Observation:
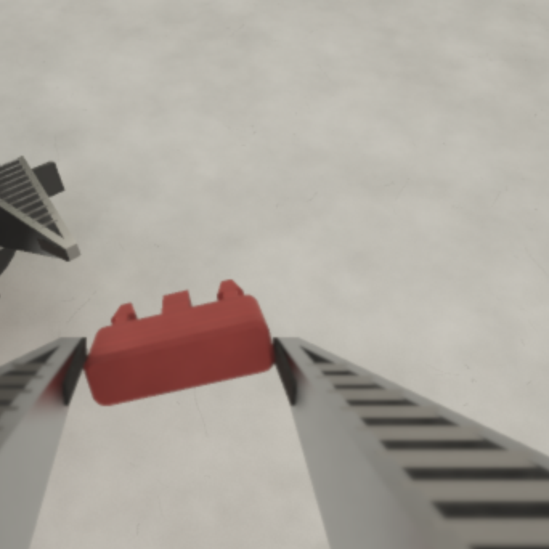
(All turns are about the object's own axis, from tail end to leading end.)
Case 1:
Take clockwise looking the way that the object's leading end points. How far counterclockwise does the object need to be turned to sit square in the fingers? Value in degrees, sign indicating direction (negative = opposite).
-14
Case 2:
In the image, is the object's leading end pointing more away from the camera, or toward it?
Away
